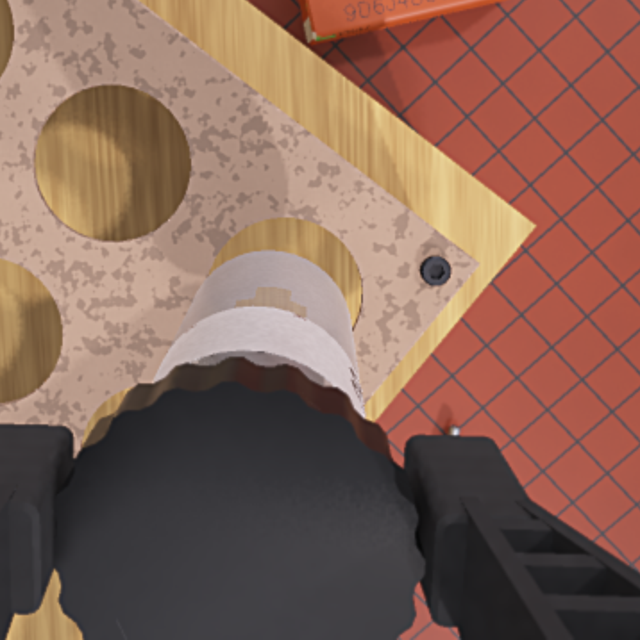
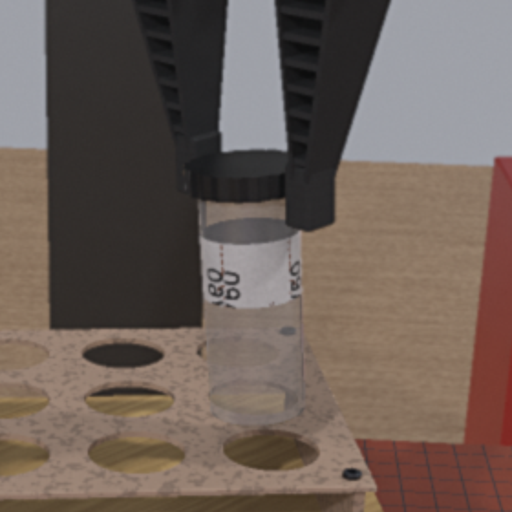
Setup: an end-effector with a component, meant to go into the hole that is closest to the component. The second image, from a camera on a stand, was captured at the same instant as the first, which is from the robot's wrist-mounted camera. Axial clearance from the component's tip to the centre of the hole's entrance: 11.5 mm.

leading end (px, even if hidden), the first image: (269, 328)
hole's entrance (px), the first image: (284, 294)
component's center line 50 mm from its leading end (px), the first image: (247, 470)
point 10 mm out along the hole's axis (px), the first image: (287, 308)
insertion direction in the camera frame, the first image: [0.02, -0.13, 0.99]
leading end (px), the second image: (257, 410)
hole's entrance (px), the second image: (271, 449)
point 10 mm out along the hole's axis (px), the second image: (272, 415)
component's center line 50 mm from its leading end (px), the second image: (249, 228)
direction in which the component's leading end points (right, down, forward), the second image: [0.06, 0.93, 0.37]
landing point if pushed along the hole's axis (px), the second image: (256, 449)
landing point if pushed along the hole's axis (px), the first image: (267, 311)

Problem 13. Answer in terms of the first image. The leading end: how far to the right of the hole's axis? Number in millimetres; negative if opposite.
-2.8

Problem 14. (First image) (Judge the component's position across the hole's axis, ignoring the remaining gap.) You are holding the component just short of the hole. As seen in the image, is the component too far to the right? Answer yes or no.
No

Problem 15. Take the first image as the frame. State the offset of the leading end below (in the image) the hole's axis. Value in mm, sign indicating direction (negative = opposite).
+2.9

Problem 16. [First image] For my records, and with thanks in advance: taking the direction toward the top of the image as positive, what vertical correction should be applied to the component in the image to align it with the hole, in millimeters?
+2.9 mm

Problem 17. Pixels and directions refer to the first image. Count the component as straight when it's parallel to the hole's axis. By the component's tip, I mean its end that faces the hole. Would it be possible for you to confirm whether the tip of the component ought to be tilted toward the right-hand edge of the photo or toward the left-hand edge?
It ought to be tilted toward the left-hand edge.

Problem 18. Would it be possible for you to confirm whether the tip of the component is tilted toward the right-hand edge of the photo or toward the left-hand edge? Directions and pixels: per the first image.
It is tilted toward the right-hand edge.

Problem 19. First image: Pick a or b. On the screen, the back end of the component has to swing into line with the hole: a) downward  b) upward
b

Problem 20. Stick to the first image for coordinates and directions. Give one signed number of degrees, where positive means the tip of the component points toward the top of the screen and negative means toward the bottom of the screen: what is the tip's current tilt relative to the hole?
3
